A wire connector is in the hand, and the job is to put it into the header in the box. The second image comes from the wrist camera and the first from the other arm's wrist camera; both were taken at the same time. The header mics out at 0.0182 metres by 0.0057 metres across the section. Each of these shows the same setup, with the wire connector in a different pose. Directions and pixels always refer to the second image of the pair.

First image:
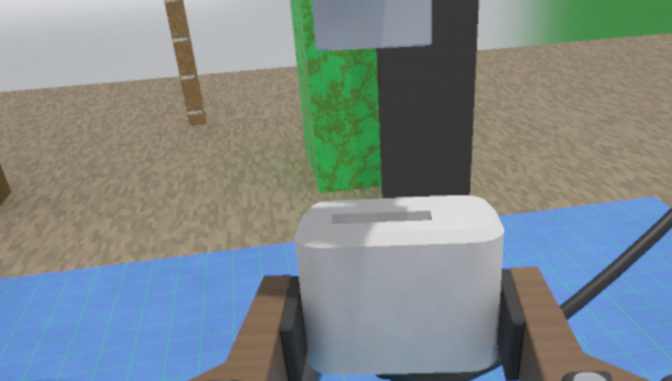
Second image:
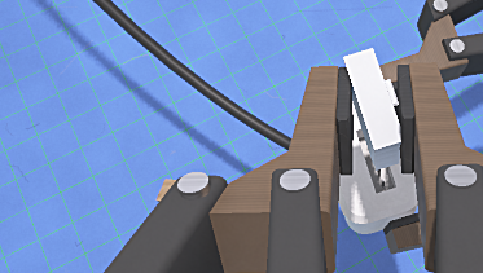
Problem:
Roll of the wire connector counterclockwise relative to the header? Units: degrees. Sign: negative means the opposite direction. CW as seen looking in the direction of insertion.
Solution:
0
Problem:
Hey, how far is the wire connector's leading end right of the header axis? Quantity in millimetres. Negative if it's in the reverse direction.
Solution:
0.0
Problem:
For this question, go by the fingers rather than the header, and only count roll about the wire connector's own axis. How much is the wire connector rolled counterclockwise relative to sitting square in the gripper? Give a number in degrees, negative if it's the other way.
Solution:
16
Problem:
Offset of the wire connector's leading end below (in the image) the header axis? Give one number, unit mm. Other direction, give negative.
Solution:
0.0
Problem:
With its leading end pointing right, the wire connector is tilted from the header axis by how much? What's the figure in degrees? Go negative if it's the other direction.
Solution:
0
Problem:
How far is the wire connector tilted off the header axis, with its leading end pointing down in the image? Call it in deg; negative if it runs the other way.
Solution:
0
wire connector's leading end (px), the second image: [374, 129]
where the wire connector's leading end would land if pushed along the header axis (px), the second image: [375, 158]

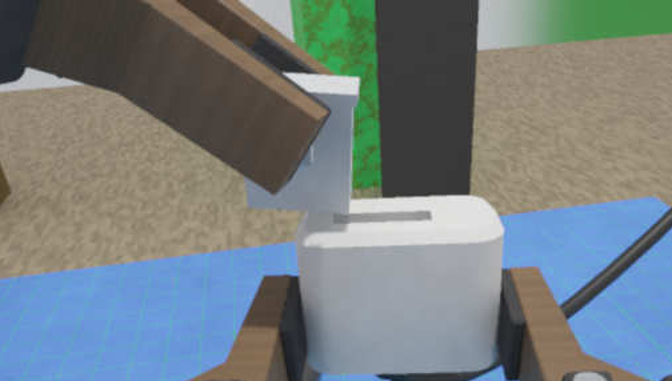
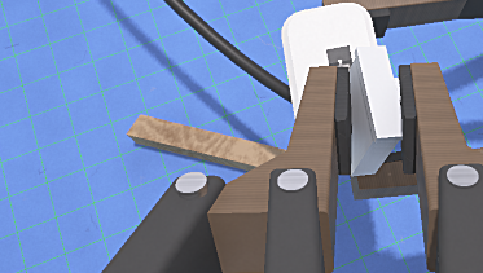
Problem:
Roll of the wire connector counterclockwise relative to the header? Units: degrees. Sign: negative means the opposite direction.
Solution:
0
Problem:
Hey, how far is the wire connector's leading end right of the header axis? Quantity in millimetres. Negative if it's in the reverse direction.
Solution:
0.2
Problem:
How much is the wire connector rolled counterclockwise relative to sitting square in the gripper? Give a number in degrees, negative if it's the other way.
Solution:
11
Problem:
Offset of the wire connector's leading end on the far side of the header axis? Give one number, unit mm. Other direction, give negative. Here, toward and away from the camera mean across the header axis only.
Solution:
-14.5
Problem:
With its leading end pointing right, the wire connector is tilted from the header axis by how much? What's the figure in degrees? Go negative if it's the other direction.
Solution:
-17
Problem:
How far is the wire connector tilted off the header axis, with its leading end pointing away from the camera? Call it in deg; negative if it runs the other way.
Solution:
-7
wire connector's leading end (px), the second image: [354, 137]
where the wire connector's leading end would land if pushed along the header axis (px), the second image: [355, 141]

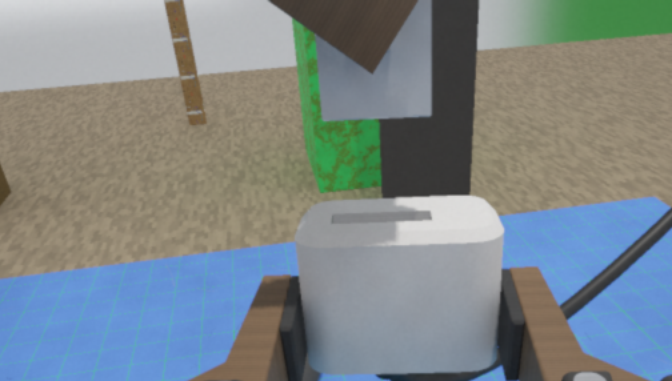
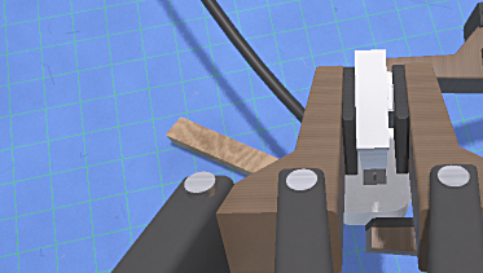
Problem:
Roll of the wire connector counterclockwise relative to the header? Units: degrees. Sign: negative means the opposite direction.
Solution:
0
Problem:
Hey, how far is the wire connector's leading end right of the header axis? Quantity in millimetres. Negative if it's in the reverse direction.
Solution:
0.0
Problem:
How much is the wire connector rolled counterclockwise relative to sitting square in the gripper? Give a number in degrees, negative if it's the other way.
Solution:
0
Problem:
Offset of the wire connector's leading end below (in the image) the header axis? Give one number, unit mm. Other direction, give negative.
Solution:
0.0
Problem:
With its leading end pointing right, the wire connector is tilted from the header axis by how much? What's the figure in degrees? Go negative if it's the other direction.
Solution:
0
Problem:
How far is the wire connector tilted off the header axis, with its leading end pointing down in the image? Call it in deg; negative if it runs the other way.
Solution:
0
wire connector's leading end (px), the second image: [373, 129]
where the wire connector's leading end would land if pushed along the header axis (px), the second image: [373, 148]

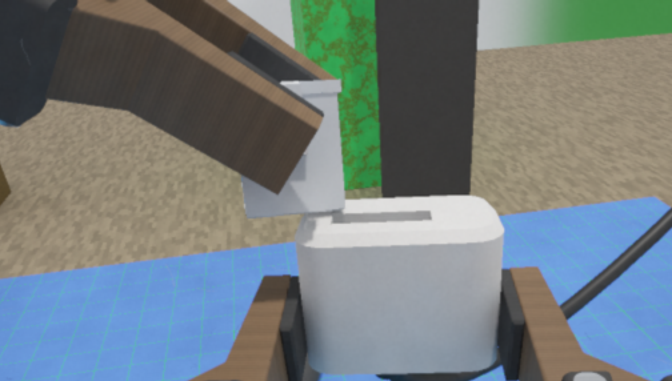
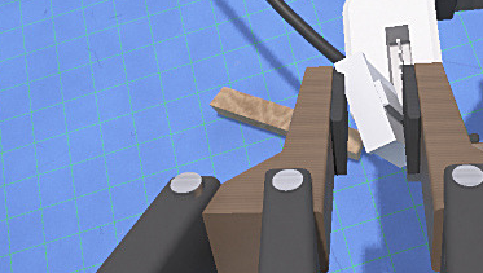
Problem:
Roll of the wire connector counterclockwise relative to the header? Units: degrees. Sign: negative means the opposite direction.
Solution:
15
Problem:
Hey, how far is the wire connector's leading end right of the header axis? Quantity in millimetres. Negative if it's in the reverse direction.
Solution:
-5.5
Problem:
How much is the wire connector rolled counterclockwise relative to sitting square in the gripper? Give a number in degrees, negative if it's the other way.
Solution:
19
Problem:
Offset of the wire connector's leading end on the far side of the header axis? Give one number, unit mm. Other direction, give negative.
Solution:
-15.1
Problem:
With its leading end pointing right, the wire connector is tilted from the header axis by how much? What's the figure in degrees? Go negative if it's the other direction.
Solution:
10
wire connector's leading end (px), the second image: [397, 126]
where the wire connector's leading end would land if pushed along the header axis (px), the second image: [397, 127]
